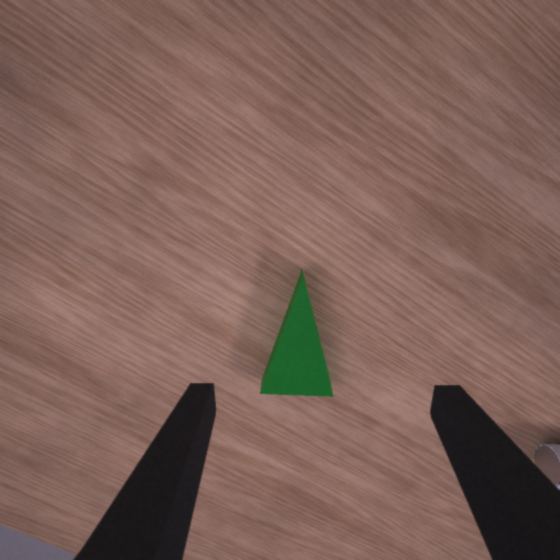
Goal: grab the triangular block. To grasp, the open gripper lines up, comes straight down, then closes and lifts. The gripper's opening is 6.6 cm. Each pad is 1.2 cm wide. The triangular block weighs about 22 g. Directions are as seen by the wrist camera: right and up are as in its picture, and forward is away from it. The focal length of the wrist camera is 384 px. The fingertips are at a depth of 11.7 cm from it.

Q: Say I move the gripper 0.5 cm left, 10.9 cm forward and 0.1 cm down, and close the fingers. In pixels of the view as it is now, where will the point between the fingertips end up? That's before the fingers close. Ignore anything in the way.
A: (293, 343)

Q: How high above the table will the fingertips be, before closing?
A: 0.6 cm

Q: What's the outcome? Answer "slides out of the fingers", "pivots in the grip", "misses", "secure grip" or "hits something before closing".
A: secure grip

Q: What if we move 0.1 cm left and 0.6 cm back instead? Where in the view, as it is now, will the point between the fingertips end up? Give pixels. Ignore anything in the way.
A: (322, 403)

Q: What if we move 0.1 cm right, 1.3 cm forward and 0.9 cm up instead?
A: (321, 360)

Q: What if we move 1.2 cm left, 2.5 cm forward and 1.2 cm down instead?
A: (282, 409)
